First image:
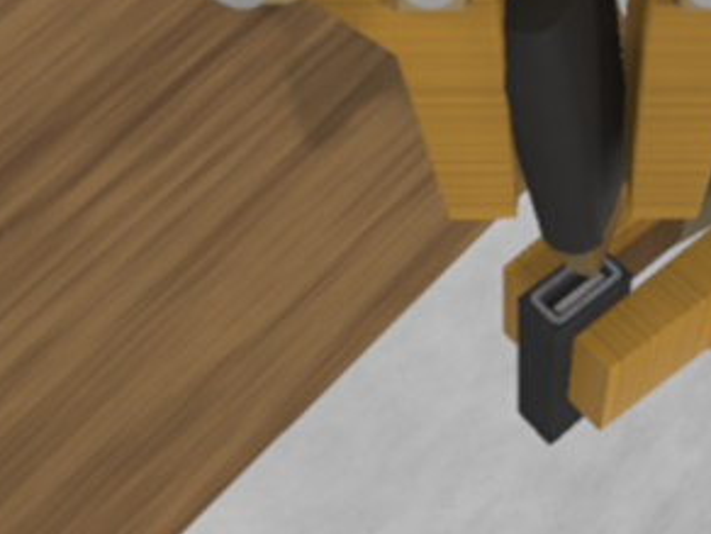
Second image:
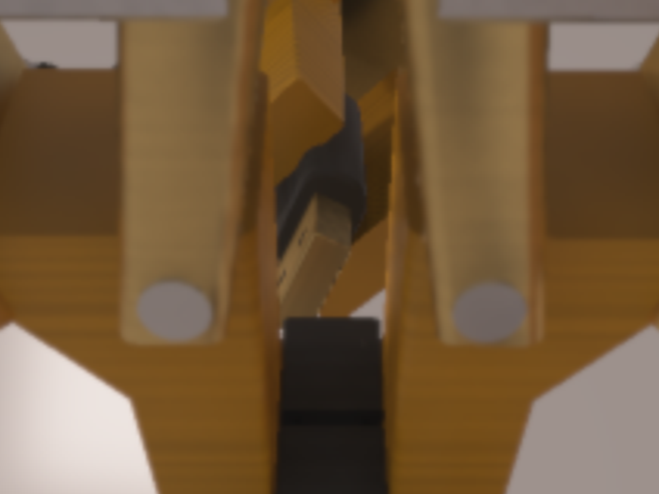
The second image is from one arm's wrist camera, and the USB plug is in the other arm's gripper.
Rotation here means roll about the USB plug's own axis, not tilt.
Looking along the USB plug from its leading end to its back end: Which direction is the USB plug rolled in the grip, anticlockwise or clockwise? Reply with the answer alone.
anticlockwise

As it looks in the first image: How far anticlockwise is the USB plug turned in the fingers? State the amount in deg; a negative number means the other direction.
-21

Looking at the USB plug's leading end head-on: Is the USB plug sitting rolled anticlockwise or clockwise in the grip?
anticlockwise
